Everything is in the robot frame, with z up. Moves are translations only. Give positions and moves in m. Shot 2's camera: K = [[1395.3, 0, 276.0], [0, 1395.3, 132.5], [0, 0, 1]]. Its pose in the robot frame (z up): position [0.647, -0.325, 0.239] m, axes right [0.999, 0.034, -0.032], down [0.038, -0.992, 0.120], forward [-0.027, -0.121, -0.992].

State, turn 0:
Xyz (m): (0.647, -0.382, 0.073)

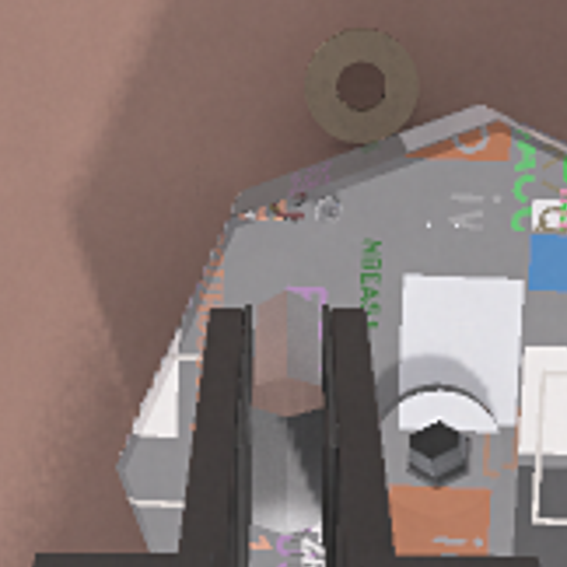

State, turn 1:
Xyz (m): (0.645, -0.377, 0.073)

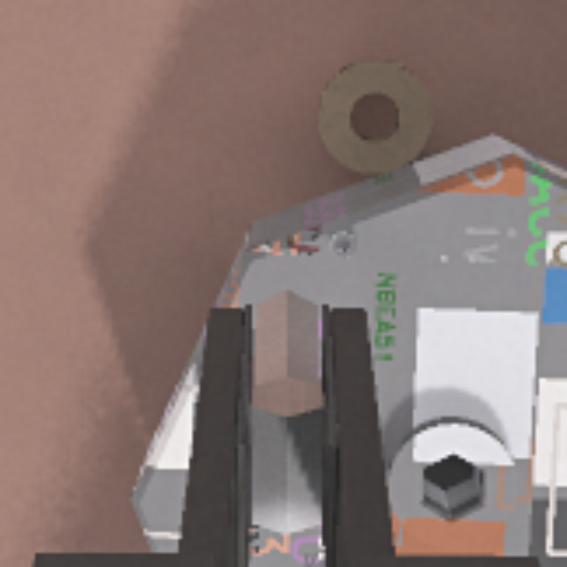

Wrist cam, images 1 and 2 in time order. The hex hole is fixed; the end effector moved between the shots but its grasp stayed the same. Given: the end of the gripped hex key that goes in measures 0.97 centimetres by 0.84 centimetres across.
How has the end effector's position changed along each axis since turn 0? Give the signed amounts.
(-0.002, 0.005, 0.000)
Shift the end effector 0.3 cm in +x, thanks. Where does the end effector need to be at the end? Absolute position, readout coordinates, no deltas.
(0.648, -0.377, 0.073)
